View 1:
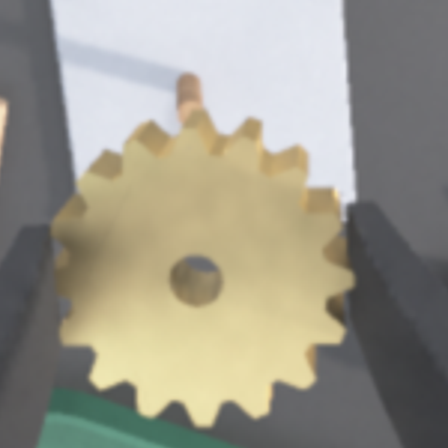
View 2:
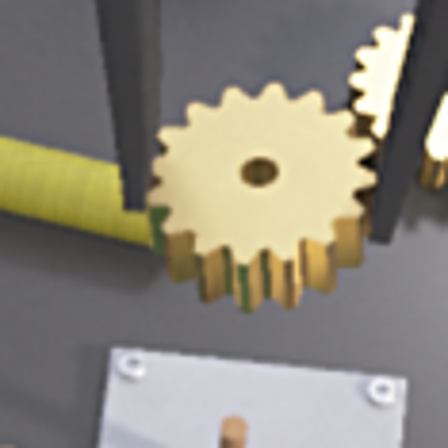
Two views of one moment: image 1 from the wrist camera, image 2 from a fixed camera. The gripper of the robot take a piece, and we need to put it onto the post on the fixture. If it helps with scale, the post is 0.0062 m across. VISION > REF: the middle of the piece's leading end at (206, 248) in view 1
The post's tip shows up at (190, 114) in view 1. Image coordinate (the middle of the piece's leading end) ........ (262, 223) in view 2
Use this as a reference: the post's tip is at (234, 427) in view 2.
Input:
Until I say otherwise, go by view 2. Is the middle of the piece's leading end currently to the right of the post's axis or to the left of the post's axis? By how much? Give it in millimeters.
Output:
Right, 0.9 mm
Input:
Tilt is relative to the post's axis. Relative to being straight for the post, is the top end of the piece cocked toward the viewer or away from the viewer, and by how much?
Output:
Away from the viewer, 5°
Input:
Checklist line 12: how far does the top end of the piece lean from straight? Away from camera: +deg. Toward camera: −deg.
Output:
5°
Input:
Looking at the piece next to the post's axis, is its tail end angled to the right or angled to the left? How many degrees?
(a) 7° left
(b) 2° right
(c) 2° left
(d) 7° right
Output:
a
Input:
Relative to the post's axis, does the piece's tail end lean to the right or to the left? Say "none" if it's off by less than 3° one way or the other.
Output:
Left
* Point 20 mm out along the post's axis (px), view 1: (192, 139)
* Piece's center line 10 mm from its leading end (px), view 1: (199, 269)
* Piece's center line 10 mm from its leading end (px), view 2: (260, 189)
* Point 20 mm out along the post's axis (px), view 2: (239, 381)
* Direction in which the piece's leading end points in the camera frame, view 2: [0.13, 0.50, 0.86]
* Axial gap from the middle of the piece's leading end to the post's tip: 79.7 mm
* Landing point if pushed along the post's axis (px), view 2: (238, 427)
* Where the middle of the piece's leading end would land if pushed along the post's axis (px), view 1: (194, 114)
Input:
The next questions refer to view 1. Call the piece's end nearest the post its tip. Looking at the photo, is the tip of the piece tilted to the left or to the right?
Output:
To the right.
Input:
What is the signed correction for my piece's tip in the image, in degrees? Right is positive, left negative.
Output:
-7°
